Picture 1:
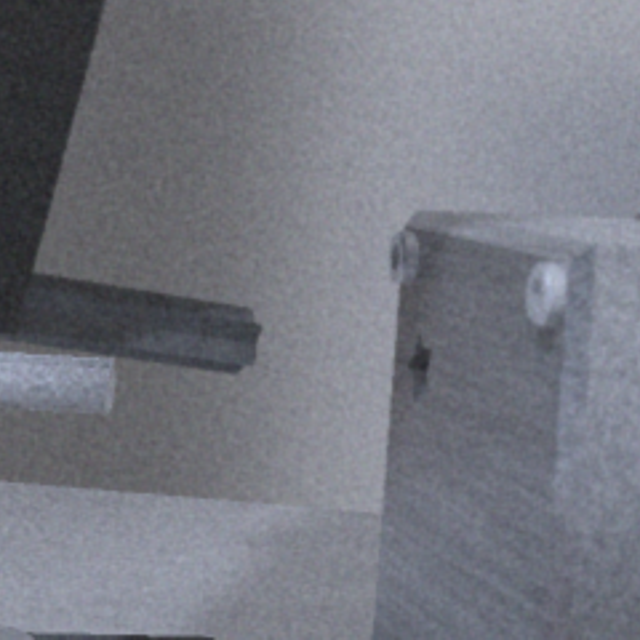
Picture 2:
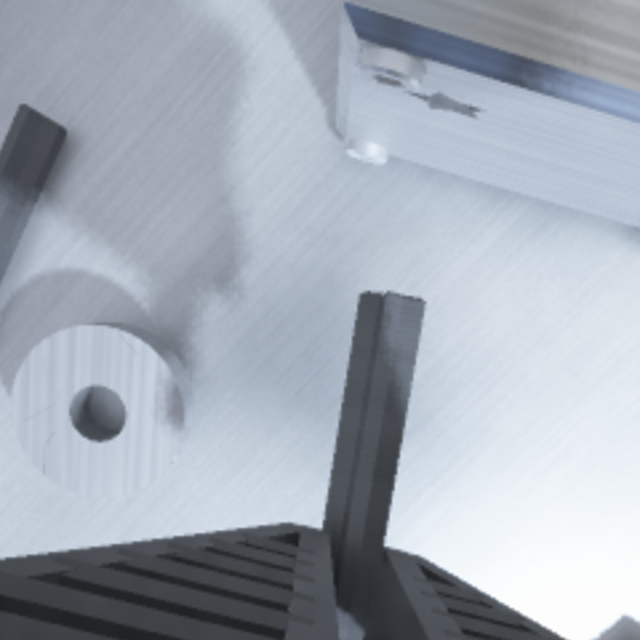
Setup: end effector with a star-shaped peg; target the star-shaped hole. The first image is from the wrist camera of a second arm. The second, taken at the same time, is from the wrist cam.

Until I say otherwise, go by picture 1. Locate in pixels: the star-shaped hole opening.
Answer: [419, 369]
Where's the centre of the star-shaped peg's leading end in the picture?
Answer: [251, 342]
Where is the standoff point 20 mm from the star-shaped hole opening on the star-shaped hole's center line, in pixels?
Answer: [250, 367]
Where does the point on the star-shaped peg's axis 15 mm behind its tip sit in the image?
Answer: [122, 322]
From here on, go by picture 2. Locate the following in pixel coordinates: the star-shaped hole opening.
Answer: [447, 104]
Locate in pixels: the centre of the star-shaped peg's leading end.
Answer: [395, 296]
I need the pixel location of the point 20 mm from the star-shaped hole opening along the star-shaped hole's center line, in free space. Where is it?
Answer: [396, 296]
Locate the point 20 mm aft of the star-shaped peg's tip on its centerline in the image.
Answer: [365, 478]
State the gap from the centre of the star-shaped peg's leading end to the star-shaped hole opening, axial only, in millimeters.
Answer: 20.1 mm
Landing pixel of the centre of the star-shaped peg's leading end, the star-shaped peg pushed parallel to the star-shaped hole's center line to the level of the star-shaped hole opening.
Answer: [448, 99]
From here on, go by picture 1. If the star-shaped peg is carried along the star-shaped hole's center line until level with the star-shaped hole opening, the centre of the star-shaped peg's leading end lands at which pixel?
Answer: [421, 345]
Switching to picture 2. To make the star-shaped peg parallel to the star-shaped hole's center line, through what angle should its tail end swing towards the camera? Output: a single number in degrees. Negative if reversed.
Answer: -8
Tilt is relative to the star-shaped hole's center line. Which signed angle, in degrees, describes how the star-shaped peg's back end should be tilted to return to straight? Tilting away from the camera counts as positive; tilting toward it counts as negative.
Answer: +8°
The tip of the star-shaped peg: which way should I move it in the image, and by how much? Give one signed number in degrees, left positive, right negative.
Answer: -6°
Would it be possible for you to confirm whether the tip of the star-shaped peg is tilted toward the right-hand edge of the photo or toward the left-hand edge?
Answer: It is tilted toward the left-hand edge.
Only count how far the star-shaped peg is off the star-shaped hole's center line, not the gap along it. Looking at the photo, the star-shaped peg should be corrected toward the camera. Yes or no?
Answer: No
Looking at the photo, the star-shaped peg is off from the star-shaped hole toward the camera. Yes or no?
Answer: Yes
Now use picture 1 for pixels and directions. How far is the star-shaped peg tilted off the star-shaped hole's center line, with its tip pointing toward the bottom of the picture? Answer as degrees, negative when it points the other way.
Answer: 7
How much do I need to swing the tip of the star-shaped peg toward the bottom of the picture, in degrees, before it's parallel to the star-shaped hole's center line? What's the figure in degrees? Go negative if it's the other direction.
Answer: -7
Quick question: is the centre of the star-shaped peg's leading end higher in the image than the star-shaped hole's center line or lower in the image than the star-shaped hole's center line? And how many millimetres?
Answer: Higher, 2.7 mm
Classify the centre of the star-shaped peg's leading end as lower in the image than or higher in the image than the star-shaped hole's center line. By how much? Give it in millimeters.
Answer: Higher, 2.7 mm
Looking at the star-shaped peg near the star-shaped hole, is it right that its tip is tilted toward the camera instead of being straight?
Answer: No
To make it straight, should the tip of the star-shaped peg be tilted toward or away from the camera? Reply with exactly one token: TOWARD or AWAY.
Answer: TOWARD
